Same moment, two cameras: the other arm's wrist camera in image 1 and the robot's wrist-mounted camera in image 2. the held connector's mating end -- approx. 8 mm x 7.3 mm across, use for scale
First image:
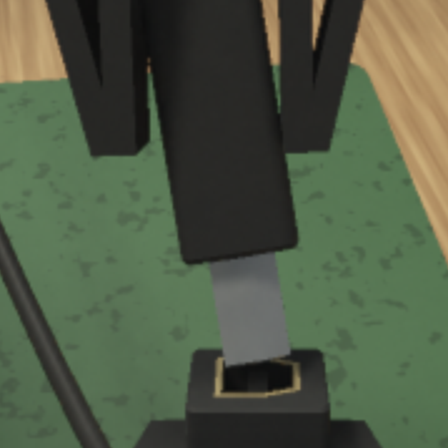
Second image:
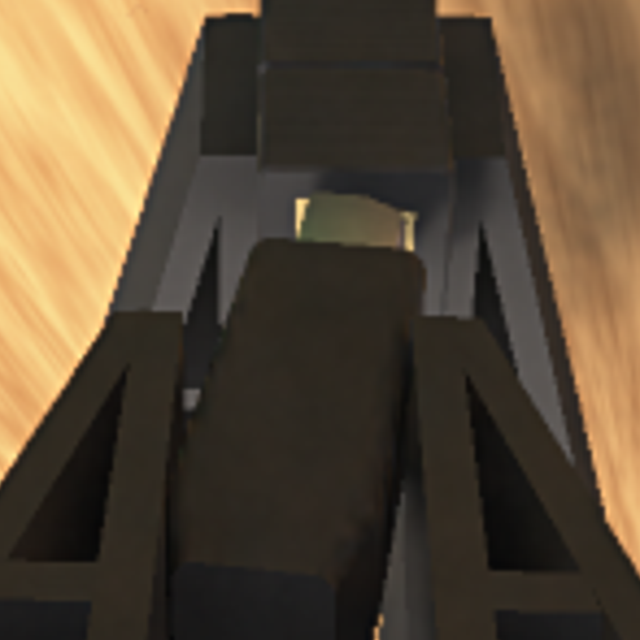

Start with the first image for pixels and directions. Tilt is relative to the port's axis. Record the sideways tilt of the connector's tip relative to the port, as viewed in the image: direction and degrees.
Right, 9°

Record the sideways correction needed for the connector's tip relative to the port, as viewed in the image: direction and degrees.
Left, 9°

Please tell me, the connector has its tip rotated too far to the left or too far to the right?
Too far to the right.

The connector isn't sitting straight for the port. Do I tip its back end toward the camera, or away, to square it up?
Toward

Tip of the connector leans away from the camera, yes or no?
No

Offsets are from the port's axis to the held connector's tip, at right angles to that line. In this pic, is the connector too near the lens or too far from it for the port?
Too far

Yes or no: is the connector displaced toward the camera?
No

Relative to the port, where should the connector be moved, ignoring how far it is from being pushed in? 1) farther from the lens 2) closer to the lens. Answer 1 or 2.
2
